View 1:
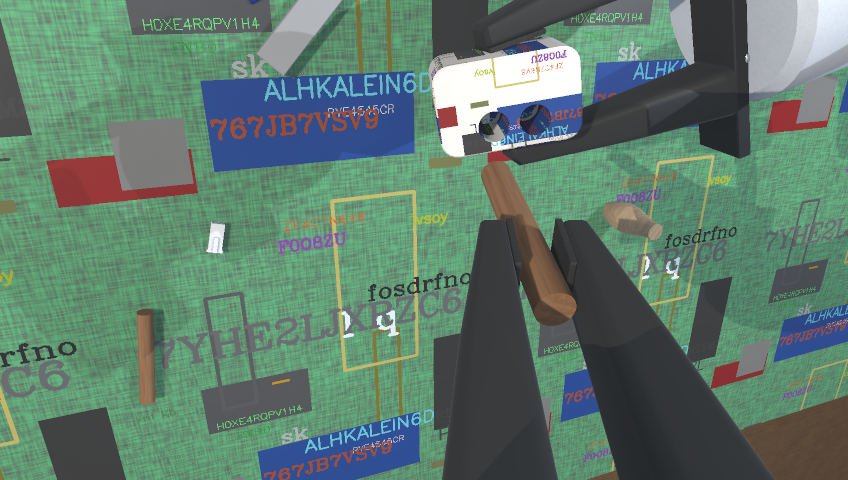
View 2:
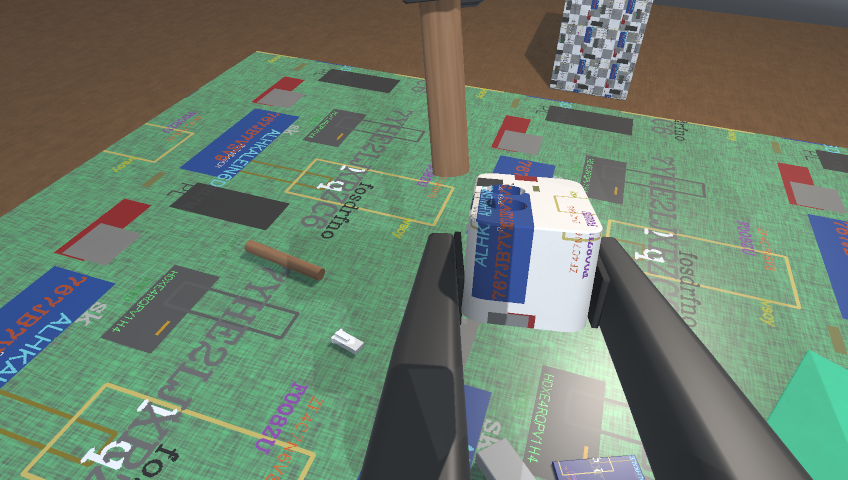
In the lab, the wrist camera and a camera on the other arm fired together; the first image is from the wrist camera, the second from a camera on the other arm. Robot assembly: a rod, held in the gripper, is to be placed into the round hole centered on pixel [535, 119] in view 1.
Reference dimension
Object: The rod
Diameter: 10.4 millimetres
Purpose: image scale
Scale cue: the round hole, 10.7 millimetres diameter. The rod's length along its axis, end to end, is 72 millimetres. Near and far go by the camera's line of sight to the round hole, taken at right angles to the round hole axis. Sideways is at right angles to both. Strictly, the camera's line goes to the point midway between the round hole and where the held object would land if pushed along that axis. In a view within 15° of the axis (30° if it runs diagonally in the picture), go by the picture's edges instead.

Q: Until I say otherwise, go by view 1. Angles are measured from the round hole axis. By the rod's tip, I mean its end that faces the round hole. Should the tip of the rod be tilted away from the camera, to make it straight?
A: Yes
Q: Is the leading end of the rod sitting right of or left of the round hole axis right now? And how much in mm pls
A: left, 20.9 mm
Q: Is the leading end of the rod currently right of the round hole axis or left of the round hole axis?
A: left
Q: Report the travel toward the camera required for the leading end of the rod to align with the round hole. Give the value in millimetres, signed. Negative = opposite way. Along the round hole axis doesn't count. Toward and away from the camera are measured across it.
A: 7.9
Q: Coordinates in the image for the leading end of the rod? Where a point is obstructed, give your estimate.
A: (495, 174)
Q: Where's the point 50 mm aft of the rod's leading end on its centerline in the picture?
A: (532, 257)
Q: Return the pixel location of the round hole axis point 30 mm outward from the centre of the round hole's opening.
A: (557, 145)
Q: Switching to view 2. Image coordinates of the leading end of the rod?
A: (451, 171)
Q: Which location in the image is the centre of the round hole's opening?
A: (506, 204)
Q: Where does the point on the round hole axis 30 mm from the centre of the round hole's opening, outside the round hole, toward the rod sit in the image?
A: (519, 82)
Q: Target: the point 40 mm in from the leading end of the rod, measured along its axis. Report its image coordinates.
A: (440, 20)
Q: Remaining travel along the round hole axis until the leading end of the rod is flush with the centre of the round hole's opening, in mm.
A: 3.3 mm
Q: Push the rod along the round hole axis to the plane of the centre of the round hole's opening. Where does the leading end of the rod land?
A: (450, 183)
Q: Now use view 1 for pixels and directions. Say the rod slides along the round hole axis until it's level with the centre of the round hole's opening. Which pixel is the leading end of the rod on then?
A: (494, 171)
